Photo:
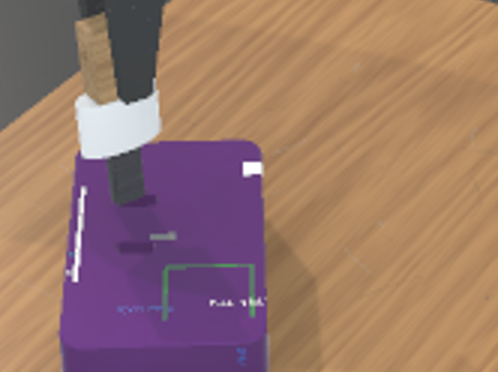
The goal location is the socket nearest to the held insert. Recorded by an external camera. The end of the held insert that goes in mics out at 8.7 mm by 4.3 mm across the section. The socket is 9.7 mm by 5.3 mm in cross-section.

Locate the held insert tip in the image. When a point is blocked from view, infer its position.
(128, 197)
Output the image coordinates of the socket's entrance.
(138, 199)
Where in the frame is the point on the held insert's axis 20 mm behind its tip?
(120, 132)
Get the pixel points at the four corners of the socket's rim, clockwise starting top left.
(119, 194), (157, 193), (156, 205), (119, 206)
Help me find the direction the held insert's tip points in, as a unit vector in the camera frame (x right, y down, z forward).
[0.02, 0.83, 0.55]
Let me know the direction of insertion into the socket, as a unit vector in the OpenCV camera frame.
[-0.02, 0.83, 0.56]
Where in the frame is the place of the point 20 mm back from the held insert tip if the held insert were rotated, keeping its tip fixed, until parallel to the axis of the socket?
(124, 133)
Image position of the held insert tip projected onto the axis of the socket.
(137, 195)
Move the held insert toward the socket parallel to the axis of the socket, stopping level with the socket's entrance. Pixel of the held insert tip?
(128, 201)
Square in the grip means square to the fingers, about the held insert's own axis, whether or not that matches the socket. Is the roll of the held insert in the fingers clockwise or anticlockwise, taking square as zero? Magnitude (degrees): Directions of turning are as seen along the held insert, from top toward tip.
Hard to tell from this view: probably between 22 degrees clockwise and 15 degrees anticlockwise. A closer look or another angle would help.
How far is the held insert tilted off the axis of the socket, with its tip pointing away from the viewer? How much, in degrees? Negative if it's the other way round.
-1
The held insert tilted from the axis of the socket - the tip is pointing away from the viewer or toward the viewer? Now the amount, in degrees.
toward, 1 degree
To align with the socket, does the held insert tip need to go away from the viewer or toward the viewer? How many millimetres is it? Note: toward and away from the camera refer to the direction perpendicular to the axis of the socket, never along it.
away, 0.5 mm
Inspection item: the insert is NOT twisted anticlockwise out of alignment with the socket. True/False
False
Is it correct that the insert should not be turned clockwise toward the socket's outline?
No
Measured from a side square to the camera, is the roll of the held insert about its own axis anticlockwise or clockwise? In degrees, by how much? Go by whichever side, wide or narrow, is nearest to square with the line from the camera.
Hard to tell from this view: somewhere between 3 degrees clockwise and 35 degrees anticlockwise. A closer look or another angle would help.
